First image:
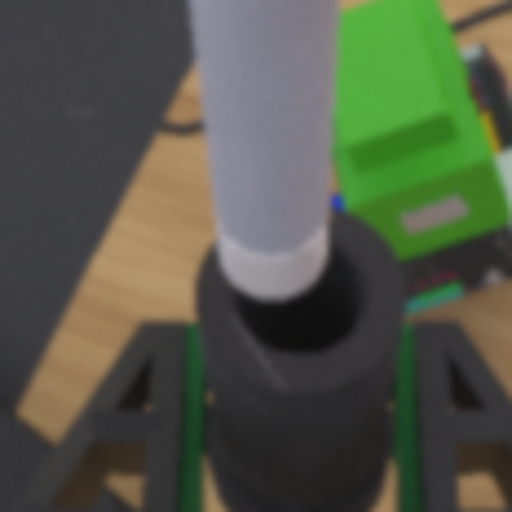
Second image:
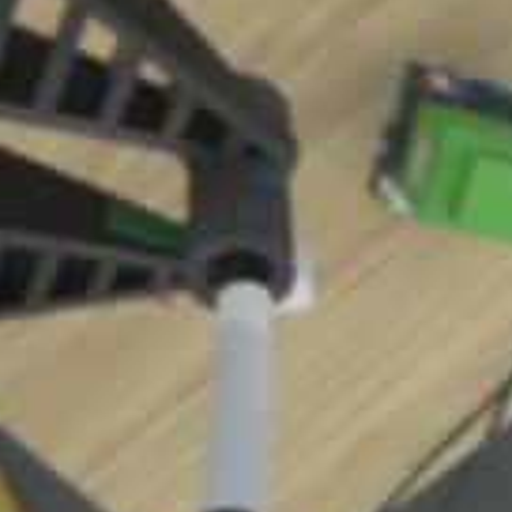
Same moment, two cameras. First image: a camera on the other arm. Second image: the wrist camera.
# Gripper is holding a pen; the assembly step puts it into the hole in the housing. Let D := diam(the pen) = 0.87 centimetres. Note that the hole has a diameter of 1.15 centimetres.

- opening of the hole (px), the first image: (300, 293)
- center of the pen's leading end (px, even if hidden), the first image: (272, 254)
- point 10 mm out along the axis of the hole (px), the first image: (301, 238)
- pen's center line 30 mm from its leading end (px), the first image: (266, 50)
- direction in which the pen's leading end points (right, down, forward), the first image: [0.00, 0.57, 0.82]
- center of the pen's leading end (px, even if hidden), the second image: (245, 298)
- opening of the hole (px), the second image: (240, 276)
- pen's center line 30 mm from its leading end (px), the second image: (236, 442)
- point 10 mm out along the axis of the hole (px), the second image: (241, 318)
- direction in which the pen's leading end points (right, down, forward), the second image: [0.07, -0.77, 0.63]
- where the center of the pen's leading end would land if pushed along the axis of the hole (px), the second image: (244, 266)
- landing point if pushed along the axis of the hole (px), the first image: (274, 295)

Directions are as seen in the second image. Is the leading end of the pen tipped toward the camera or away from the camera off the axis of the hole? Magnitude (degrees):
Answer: away, 1°

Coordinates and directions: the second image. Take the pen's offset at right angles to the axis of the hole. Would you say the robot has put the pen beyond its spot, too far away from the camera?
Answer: No

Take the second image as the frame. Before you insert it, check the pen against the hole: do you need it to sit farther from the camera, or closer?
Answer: Farther

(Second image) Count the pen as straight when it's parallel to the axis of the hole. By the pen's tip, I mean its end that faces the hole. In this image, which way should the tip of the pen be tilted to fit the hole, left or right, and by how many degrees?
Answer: Left, 3 degrees

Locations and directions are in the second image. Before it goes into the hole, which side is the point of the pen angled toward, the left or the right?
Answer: It's angled toward the right.
